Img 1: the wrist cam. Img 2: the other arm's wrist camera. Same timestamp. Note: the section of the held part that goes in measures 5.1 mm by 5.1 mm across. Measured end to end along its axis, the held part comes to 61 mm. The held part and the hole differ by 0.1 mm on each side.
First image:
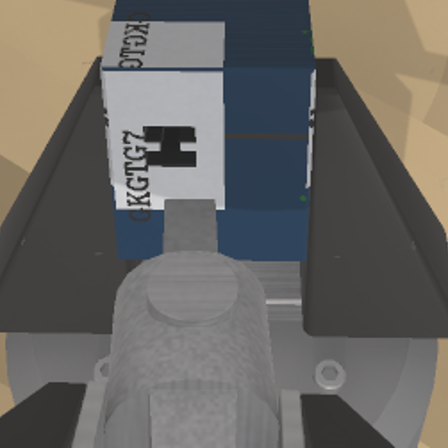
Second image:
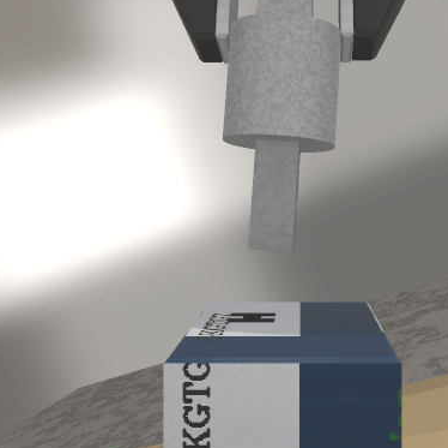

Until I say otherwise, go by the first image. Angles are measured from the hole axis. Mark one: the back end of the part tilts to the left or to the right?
right

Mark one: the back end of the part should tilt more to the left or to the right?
left

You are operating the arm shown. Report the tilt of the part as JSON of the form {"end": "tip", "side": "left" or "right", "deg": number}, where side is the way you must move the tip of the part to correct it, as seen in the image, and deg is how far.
{"end": "tip", "side": "right", "deg": 3}

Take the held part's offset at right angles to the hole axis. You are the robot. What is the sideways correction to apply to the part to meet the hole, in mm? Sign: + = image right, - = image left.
-2.7 mm

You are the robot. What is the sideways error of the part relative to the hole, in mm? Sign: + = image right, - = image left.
+2.7 mm

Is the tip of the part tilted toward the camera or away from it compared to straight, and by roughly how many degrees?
Away from the camera, 5°

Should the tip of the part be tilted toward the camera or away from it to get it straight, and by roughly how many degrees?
Toward the camera, 5°

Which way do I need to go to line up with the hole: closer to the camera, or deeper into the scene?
Closer to the camera.

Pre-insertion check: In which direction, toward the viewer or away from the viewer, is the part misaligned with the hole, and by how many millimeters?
Away from the viewer, 1.9 mm
